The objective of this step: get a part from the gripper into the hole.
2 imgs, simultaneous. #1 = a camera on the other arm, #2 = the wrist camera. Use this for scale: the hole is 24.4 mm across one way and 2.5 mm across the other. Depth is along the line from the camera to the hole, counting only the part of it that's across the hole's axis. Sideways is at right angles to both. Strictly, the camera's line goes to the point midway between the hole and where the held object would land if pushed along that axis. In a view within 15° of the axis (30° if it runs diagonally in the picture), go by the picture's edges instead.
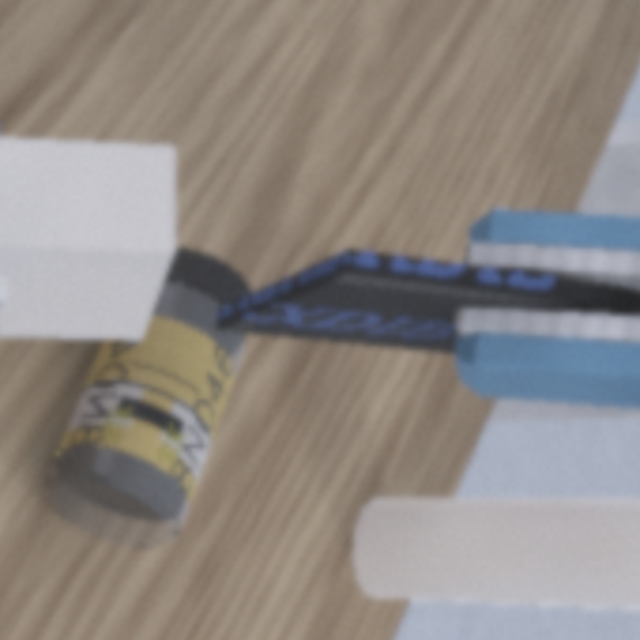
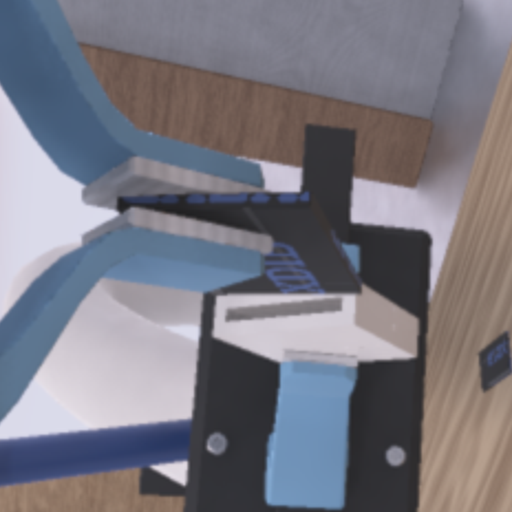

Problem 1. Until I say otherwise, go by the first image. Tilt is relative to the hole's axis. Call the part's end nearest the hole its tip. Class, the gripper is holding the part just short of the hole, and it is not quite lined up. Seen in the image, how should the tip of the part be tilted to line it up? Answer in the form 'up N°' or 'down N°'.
down 4°
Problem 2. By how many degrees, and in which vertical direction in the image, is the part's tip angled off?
4° up
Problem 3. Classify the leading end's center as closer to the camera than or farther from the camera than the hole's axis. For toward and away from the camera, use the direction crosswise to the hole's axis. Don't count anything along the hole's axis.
farther
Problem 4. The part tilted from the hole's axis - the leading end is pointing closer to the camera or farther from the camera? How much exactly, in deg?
closer, 18°
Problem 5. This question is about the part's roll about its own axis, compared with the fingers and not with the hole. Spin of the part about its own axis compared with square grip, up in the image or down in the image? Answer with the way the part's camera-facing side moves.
up
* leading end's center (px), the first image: (274, 292)
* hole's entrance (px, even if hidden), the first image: (155, 255)
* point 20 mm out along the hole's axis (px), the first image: (399, 264)
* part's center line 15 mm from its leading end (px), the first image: (418, 309)
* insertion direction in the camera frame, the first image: [-0.99, 0.00, -0.14]
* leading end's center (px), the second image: (286, 288)
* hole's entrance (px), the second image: (281, 309)
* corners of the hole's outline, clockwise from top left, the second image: (226, 308), (342, 296), (341, 311), (225, 322)
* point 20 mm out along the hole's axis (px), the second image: (205, 272)
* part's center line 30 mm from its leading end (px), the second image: (217, 207)
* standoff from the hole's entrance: 11.2 mm
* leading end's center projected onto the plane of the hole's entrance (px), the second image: (324, 308)
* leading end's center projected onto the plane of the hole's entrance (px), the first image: (147, 288)
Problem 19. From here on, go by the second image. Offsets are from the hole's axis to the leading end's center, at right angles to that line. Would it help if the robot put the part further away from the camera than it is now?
Yes
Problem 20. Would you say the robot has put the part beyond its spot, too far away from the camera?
No
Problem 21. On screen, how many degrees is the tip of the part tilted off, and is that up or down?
9°, down
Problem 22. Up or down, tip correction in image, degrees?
Up 9°
